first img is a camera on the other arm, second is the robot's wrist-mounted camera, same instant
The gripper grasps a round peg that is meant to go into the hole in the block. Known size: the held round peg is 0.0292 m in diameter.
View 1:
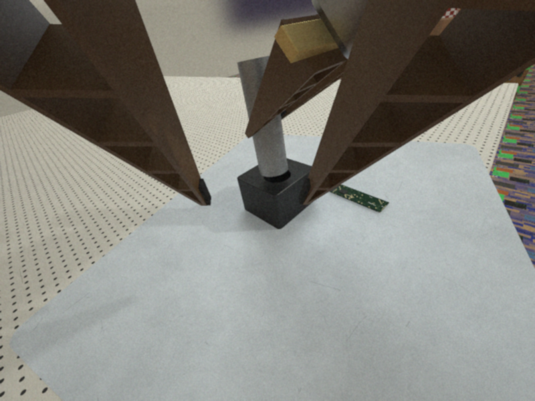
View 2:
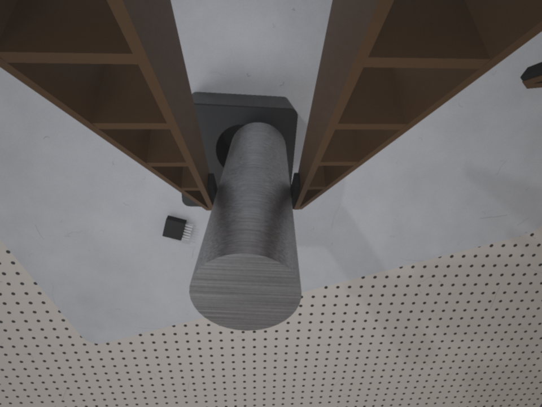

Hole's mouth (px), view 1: (277, 175)
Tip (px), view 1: (273, 170)
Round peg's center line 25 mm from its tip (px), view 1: (269, 146)
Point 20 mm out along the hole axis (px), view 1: (275, 158)
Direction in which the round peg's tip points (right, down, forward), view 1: [0.17, 0.84, 0.52]
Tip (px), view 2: (258, 149)
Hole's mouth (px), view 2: (242, 151)
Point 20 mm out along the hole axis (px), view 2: (241, 162)
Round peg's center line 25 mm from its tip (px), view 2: (256, 170)
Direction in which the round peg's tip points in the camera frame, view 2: [0.00, -0.54, 0.84]
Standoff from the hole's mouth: 12.2 mm
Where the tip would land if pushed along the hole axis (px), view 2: (258, 143)
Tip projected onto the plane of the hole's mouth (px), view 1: (275, 180)

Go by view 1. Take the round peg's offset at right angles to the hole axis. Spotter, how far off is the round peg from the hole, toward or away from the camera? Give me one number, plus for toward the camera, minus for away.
+9.6 mm

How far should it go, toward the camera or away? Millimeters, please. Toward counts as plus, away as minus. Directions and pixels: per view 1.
-9.6 mm

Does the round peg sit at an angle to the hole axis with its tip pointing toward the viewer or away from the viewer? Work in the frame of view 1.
Toward

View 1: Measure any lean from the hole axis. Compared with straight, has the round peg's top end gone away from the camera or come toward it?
Away

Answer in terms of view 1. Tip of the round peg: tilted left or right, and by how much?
Right by 2°

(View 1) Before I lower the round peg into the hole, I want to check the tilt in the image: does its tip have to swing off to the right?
No
